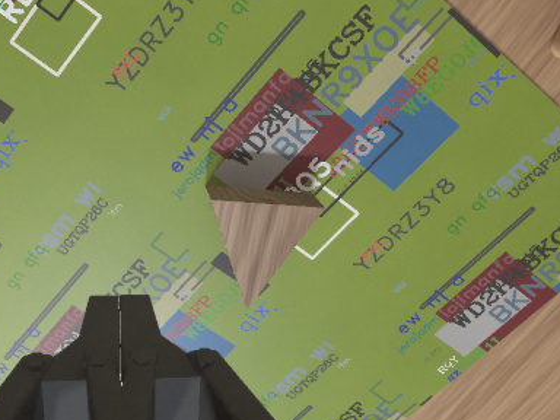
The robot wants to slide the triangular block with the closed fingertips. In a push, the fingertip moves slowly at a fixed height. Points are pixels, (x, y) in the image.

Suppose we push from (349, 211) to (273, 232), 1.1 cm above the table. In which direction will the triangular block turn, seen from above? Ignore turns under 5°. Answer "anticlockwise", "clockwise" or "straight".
anticlockwise
